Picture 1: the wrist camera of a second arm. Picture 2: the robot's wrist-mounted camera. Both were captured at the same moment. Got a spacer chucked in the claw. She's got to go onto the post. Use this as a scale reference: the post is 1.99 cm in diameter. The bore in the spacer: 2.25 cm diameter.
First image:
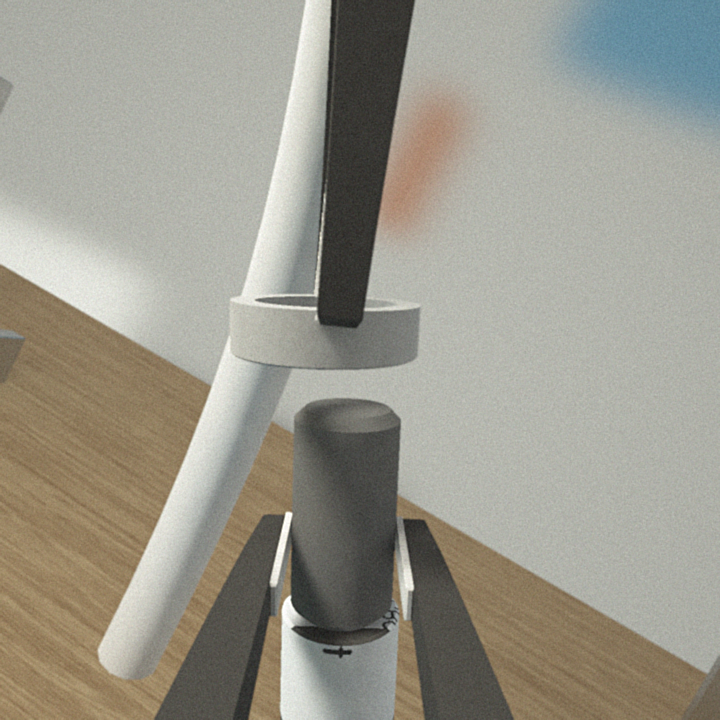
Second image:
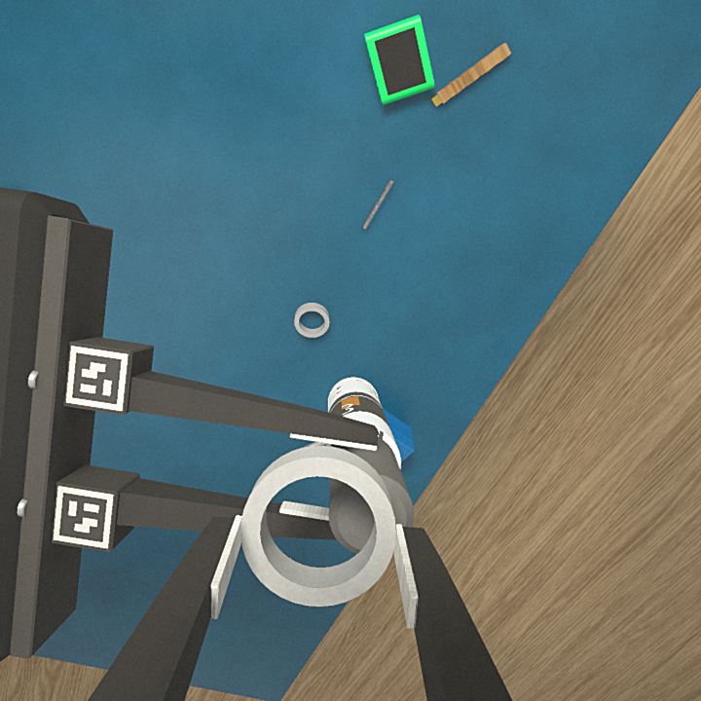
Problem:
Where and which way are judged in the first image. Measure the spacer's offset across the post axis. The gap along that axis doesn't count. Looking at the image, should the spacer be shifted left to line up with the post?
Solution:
No
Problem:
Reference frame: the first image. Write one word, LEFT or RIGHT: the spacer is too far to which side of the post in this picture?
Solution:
LEFT
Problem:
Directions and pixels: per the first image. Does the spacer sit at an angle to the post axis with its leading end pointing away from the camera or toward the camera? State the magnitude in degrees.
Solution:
1° away
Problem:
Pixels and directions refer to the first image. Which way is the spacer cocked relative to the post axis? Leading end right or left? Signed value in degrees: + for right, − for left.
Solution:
0
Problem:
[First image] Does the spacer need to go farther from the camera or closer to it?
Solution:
Farther from the camera, by 12.1 mm.
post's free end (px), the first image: (348, 407)
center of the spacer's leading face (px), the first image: (324, 352)
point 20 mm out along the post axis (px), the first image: (351, 299)
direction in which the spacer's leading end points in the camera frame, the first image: [-0.04, 0.98, 0.17]
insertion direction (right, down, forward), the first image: [-0.04, 0.99, 0.15]
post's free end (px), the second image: (371, 518)
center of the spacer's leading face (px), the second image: (320, 515)
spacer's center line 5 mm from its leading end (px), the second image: (319, 526)
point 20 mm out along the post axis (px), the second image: (378, 560)
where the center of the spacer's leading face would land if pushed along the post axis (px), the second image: (321, 494)
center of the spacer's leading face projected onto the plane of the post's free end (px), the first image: (322, 423)
